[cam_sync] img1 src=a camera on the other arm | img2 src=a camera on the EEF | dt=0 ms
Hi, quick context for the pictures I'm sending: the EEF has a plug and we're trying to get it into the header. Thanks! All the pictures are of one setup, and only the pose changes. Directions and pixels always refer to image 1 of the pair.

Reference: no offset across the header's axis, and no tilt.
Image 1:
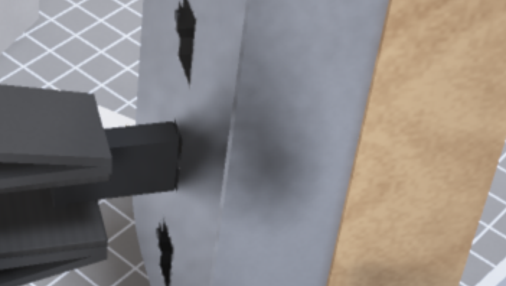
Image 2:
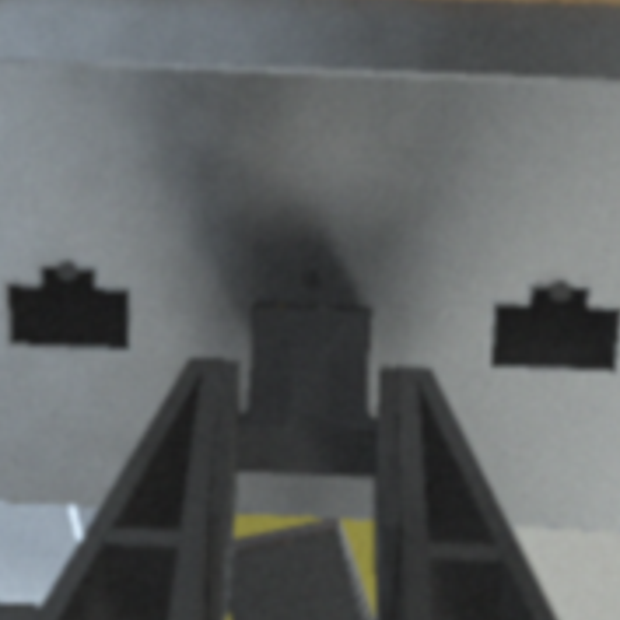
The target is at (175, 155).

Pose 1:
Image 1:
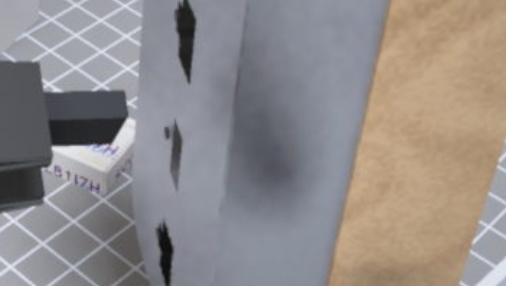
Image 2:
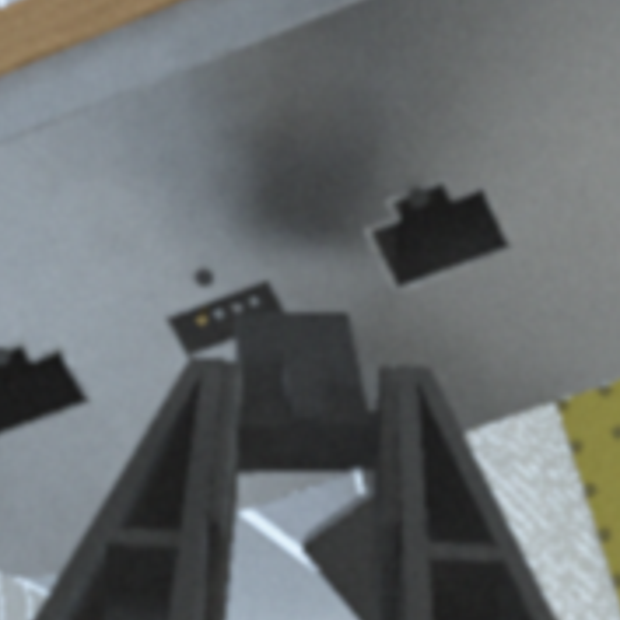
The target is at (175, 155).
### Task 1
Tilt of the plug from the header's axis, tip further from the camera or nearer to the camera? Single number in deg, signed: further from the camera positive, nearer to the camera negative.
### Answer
+5
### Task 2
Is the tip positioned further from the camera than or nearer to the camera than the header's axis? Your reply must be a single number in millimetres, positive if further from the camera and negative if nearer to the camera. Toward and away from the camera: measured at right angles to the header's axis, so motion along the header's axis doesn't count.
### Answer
-4.7
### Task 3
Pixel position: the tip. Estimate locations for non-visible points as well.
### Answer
(119, 117)

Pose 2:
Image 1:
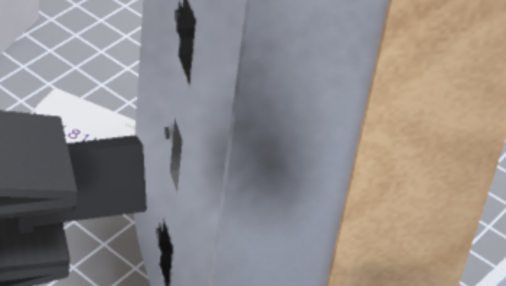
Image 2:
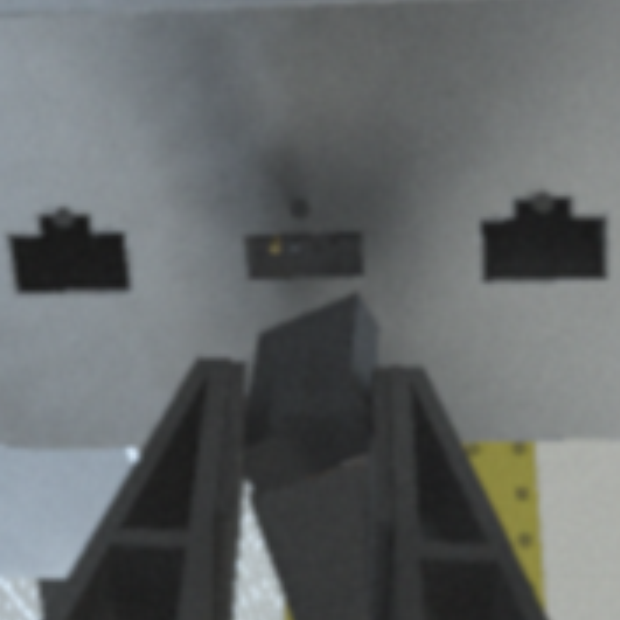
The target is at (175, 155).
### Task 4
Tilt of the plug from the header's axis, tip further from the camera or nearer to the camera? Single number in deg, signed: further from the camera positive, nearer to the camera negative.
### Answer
-1
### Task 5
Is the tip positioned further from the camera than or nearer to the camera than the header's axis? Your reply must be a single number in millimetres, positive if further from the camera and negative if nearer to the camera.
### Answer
-4.1
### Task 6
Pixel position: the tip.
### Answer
(142, 172)

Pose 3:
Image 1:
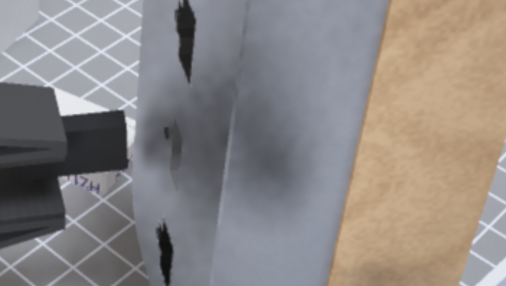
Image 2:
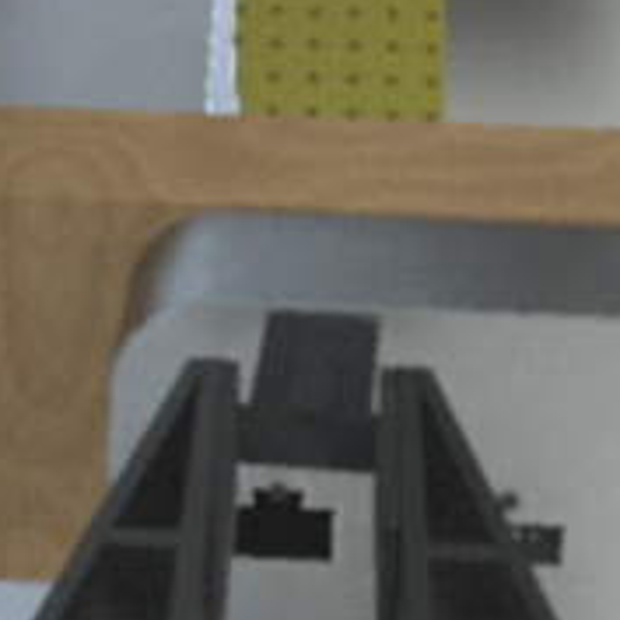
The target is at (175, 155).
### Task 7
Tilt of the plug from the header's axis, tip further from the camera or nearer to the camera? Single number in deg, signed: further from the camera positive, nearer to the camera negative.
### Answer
-5
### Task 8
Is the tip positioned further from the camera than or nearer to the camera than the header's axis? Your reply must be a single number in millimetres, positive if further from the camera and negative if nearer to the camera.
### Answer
+32.0
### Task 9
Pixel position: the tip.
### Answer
(126, 139)

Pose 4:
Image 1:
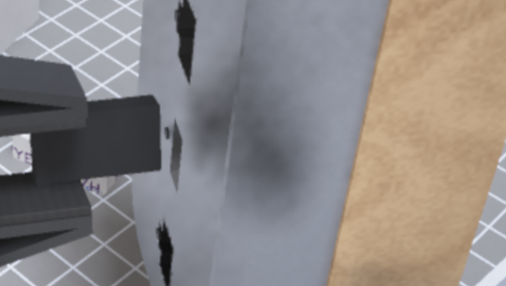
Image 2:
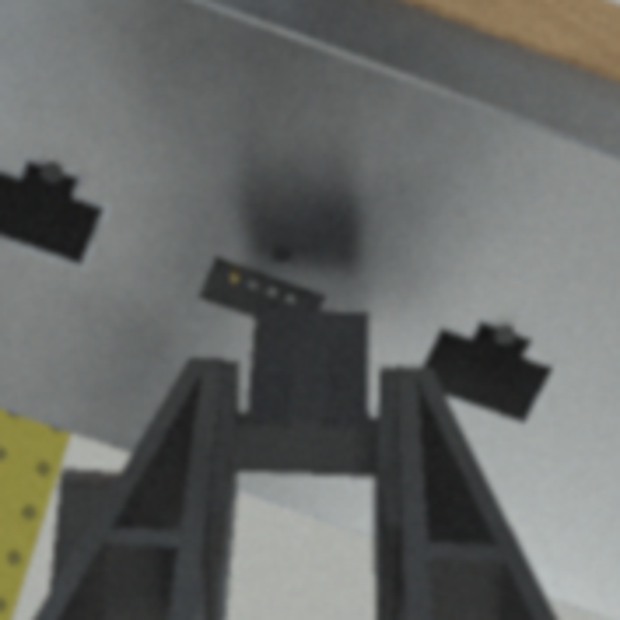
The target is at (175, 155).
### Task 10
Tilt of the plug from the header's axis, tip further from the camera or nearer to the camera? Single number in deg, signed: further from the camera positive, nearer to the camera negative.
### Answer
0
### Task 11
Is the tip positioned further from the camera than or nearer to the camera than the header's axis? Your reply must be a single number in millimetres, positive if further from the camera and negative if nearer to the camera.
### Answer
-3.3
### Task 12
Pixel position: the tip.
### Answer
(157, 132)
